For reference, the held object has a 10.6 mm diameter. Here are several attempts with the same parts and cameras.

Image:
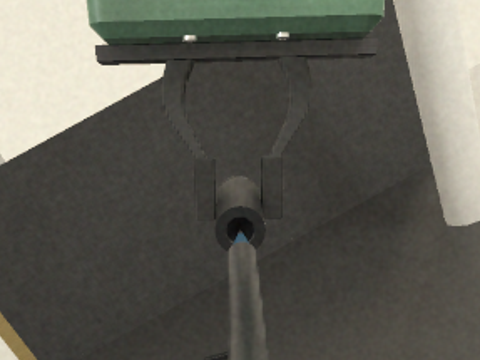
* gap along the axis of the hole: 0.5 mm

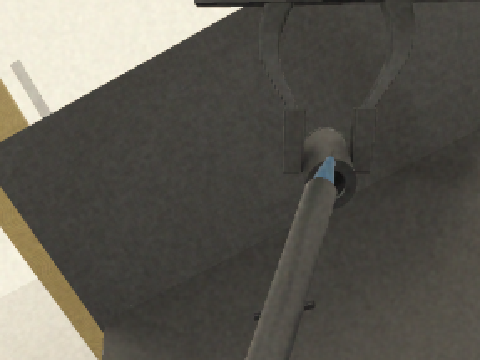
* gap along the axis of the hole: 17.7 mm

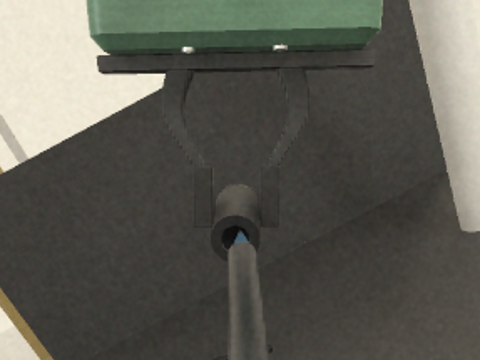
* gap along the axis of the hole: 0.9 mm

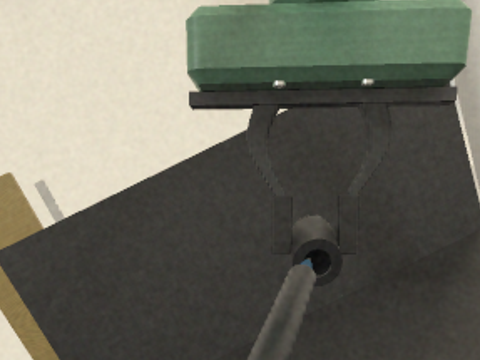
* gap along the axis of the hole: 1.2 mm

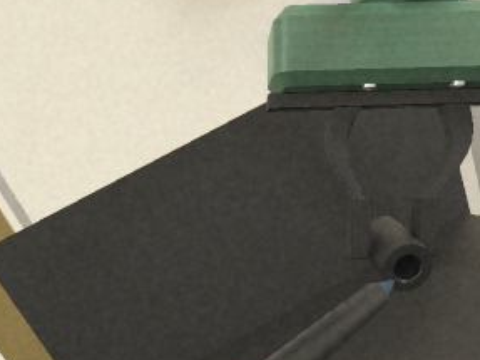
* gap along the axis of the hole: 11.4 mm

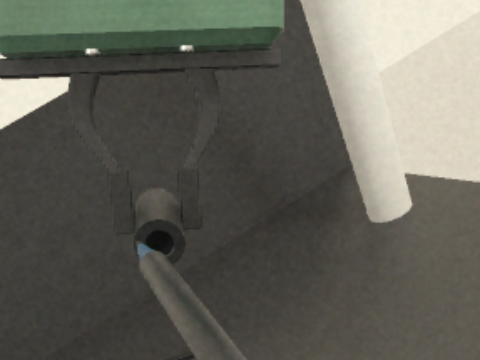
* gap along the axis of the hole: 2.6 mm
